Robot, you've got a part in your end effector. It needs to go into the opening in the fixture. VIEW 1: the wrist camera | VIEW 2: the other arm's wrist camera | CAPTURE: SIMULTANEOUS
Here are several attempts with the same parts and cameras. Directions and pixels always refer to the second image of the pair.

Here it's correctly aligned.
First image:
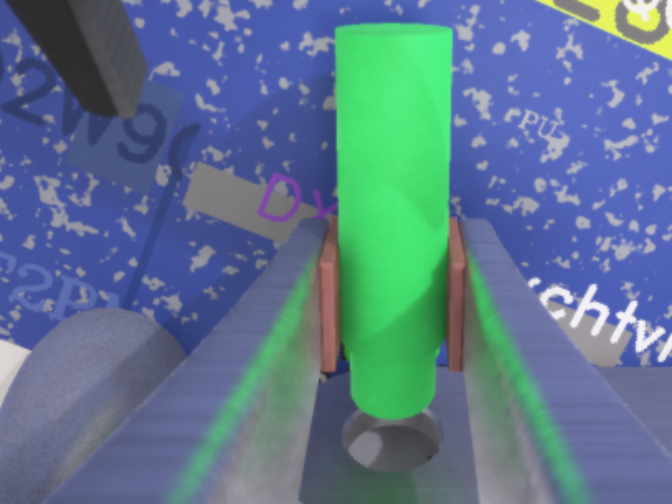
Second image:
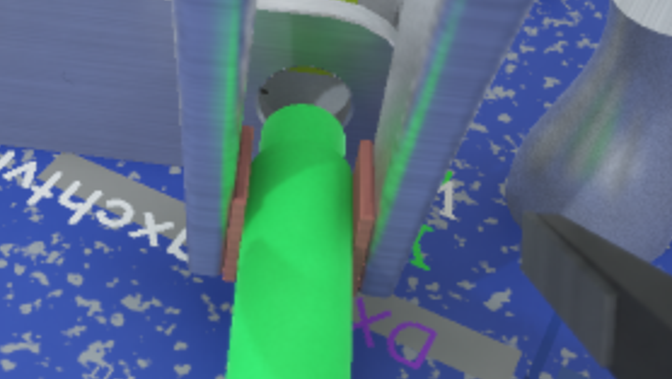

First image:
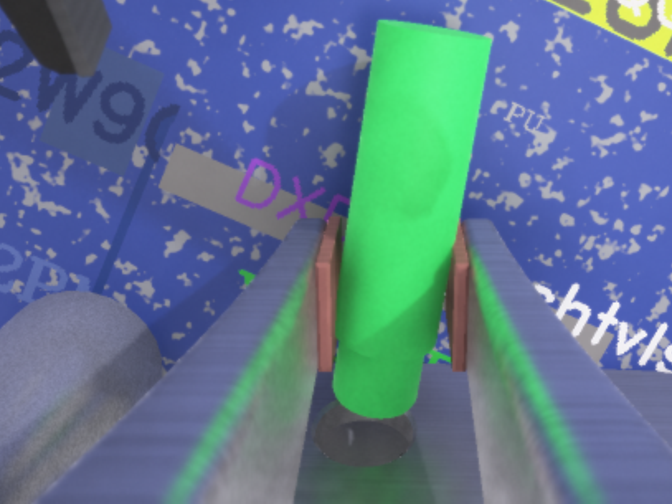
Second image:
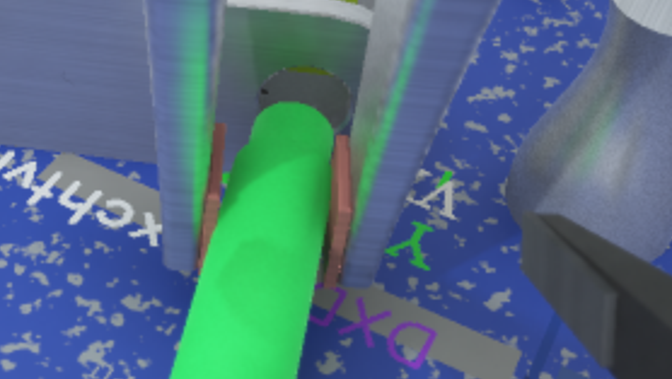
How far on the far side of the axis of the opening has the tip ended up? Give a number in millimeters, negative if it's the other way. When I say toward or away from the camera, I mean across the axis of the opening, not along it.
1.5

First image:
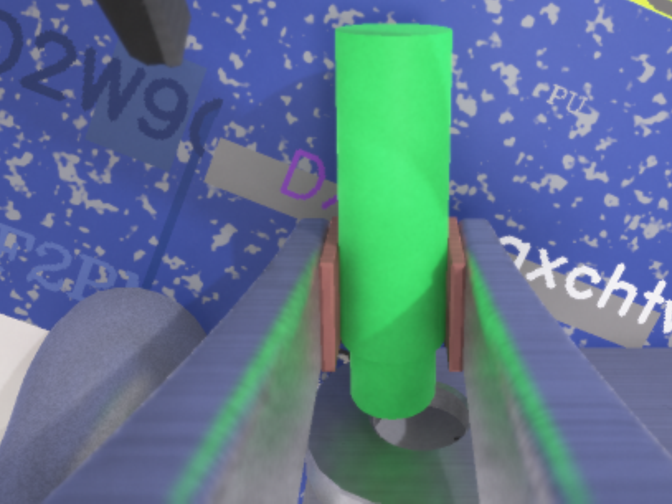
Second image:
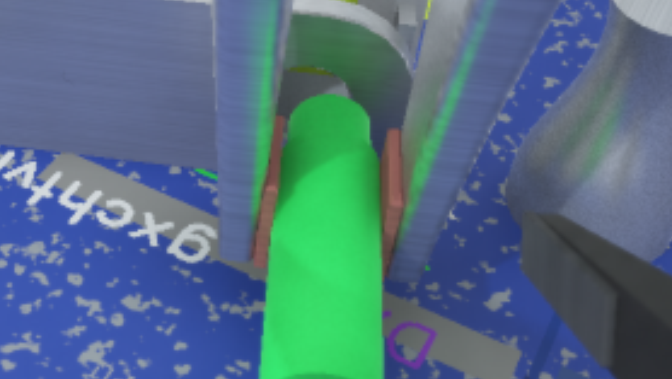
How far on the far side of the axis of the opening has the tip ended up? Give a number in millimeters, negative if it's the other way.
1.6

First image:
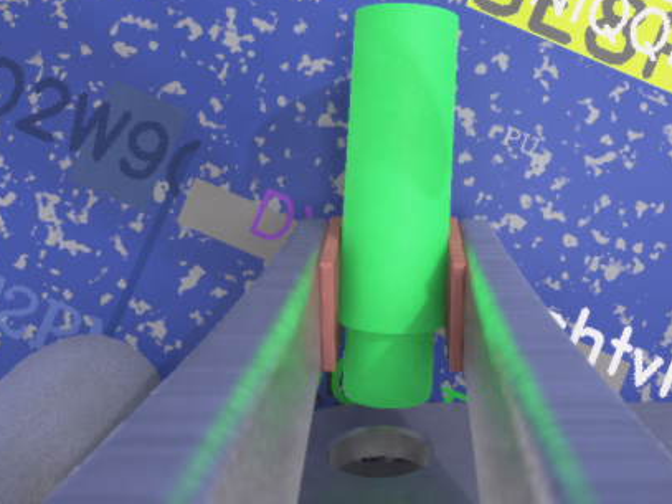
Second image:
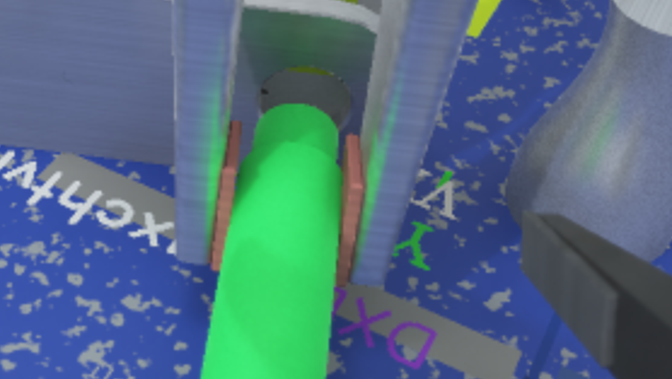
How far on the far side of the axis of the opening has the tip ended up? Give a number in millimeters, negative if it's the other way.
-1.7

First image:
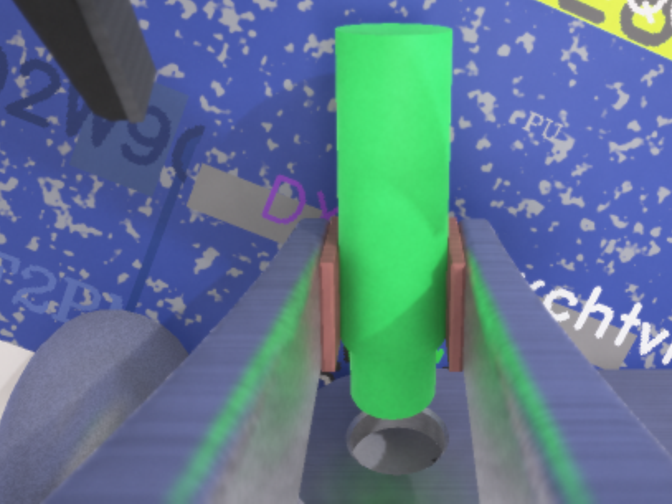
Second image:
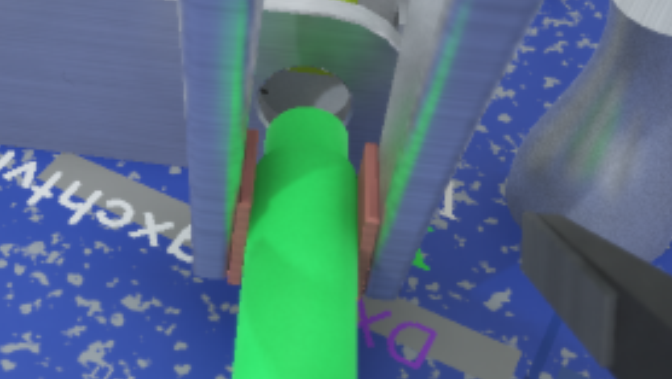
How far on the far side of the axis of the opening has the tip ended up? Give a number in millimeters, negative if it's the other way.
0.3

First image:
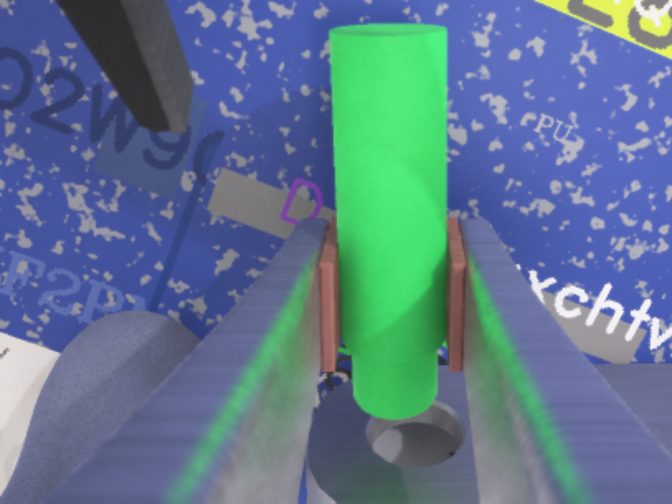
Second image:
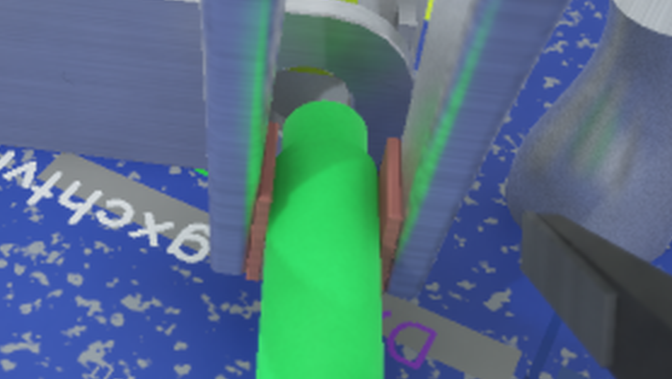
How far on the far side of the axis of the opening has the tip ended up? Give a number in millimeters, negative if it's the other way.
-2.3
